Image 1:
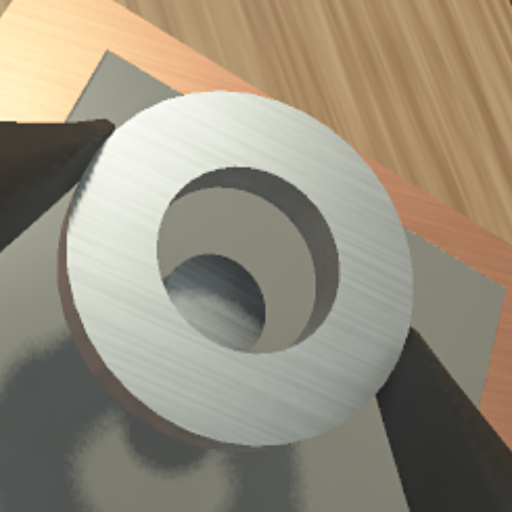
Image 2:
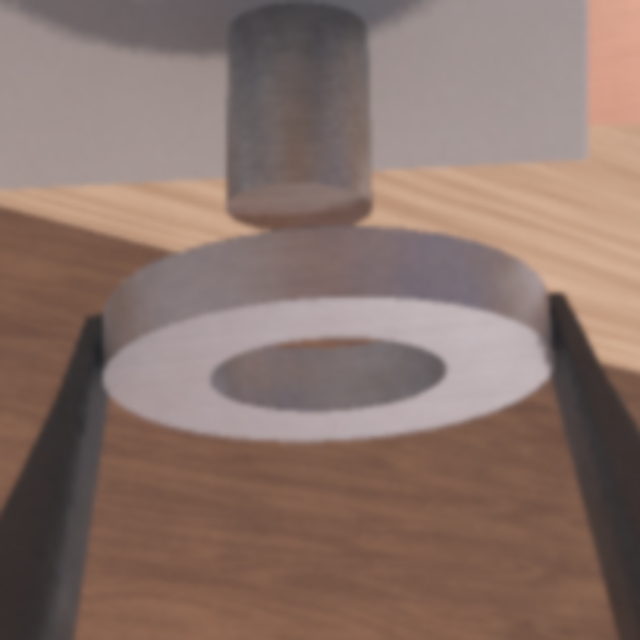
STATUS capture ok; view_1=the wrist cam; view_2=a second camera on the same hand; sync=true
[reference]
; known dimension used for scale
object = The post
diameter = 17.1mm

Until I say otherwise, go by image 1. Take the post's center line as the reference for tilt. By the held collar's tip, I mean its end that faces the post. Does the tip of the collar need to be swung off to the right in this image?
No.

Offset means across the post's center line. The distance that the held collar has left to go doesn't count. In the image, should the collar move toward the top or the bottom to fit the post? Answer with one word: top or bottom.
bottom

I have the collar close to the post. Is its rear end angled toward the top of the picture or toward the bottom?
Bottom

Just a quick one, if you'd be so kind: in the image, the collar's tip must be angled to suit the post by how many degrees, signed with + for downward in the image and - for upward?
+2°

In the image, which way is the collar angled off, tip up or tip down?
Tip up

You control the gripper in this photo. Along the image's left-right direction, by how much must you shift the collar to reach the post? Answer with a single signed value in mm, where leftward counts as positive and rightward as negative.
-2.6 mm
